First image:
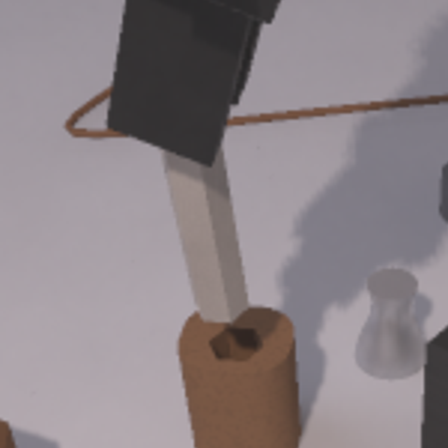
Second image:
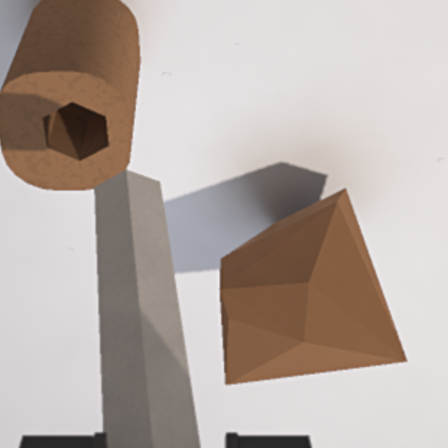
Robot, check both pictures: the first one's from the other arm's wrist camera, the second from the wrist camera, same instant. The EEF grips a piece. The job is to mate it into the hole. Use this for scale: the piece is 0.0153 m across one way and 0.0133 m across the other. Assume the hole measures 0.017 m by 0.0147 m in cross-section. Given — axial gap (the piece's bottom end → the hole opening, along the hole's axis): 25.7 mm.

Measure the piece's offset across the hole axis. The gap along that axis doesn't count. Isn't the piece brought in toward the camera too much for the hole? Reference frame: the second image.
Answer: Yes
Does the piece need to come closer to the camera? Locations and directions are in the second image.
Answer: No.
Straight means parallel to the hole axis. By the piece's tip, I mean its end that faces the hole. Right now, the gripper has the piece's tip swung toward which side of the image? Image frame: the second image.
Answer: Left
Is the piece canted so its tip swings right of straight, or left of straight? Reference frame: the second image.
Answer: Left
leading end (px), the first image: [221, 304]
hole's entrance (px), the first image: [236, 344]
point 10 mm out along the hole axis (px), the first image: [233, 317]
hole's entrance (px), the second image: [76, 132]
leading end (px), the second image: [128, 198]
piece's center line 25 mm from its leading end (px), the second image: [136, 292]
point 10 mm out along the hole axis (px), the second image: [70, 158]
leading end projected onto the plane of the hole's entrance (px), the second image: [135, 126]
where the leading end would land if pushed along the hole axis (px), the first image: [231, 375]
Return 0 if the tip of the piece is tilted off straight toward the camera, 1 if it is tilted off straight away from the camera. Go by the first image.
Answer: 1
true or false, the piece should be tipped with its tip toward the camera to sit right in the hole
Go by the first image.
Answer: true
